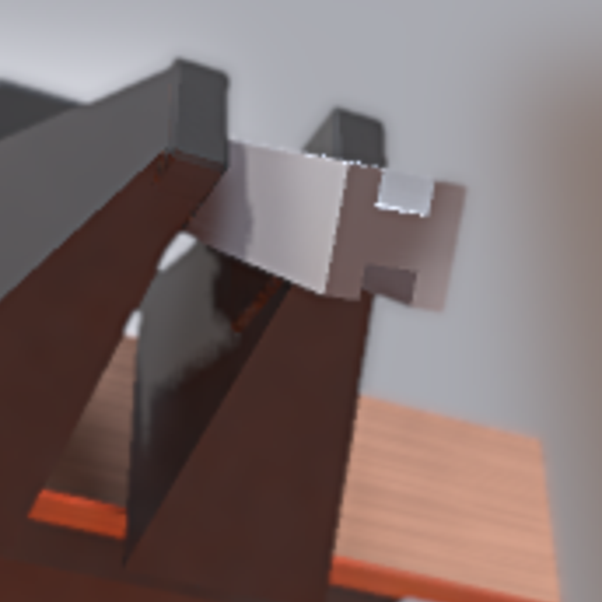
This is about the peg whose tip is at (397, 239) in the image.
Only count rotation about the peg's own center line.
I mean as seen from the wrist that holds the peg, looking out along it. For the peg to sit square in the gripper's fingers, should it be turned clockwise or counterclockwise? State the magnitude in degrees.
Counterclockwise, 6°

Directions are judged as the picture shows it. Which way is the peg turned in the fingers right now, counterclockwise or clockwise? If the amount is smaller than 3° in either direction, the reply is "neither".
Counterclockwise

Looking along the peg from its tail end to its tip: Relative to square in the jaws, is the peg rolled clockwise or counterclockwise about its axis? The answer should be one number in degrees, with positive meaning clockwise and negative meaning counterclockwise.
6
